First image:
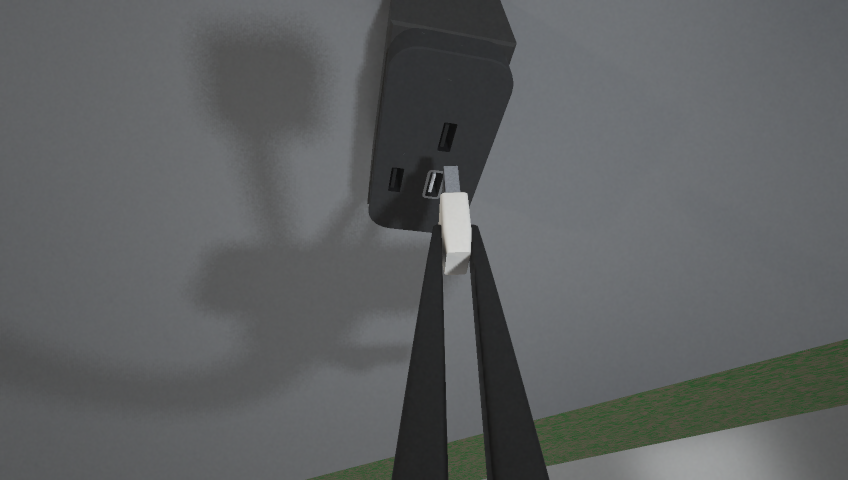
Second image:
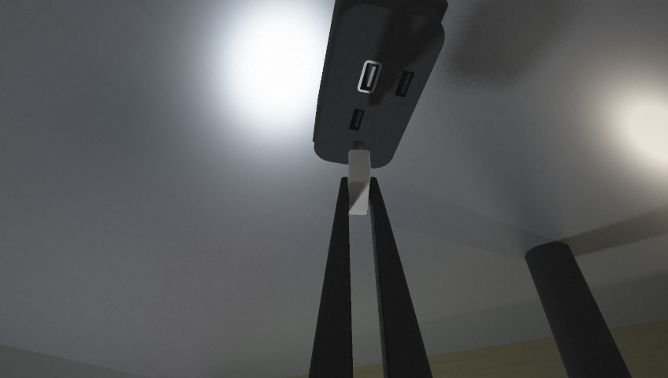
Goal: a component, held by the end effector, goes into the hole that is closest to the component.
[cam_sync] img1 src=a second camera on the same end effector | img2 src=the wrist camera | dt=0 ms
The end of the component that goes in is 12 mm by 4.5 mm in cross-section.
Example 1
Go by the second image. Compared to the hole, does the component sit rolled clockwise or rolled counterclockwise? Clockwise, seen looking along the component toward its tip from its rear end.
Counterclockwise
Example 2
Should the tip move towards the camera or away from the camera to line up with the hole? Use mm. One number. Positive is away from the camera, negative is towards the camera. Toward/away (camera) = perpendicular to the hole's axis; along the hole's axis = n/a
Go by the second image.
0
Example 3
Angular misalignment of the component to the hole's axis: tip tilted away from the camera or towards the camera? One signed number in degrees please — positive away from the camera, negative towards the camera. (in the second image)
12
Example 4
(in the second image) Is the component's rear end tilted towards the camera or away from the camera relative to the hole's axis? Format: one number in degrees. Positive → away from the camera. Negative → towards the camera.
-12
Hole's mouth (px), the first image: (447, 137)
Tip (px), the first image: (449, 177)
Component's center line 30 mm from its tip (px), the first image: (456, 260)
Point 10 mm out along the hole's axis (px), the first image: (448, 155)
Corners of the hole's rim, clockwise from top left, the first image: (444, 122), (457, 124), (449, 152), (436, 150)
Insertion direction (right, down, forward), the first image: [-0.03, -0.74, 0.67]
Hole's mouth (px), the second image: (356, 119)
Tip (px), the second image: (358, 153)
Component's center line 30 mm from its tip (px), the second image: (358, 196)
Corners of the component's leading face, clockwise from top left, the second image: (353, 140), (364, 140), (362, 164), (352, 164)
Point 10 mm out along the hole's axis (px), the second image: (356, 133)
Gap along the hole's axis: 22 mm
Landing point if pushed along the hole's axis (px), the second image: (357, 120)
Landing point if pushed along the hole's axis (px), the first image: (445, 136)
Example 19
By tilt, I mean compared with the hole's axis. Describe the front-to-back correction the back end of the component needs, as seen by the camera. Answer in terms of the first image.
Leaning toward the camera
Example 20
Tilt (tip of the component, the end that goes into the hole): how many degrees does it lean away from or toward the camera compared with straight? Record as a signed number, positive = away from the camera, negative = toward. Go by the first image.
-12°
